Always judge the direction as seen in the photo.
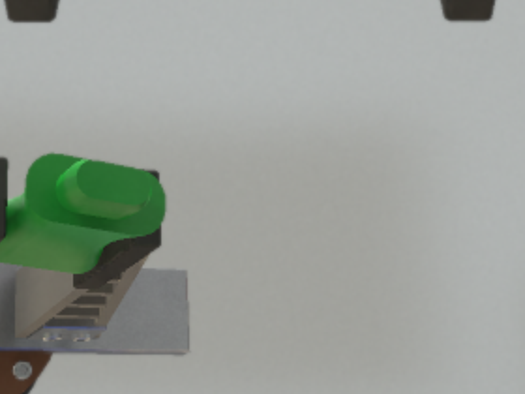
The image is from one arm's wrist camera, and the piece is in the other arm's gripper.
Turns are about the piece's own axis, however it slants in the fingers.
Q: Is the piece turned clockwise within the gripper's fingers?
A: Yes
